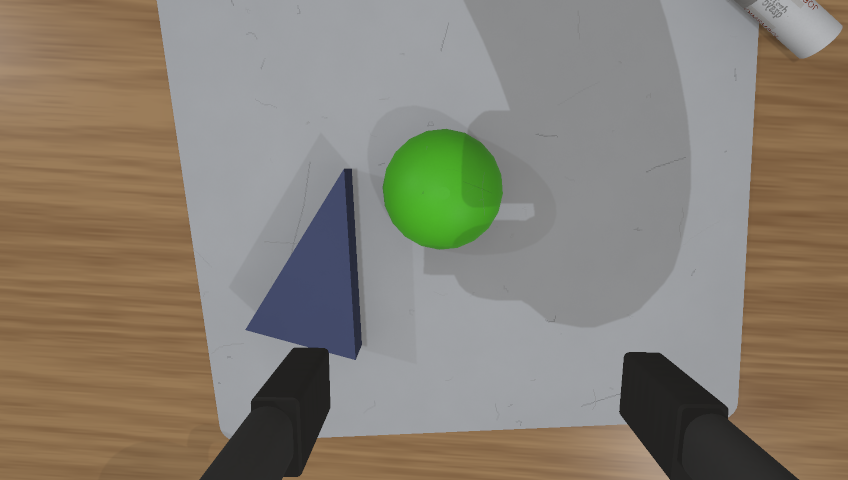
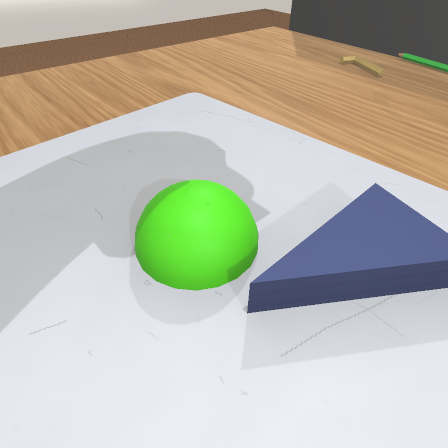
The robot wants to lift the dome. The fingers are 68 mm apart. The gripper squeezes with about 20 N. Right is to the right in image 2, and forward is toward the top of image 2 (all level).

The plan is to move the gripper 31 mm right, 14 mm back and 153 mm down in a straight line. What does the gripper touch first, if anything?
The triangular block
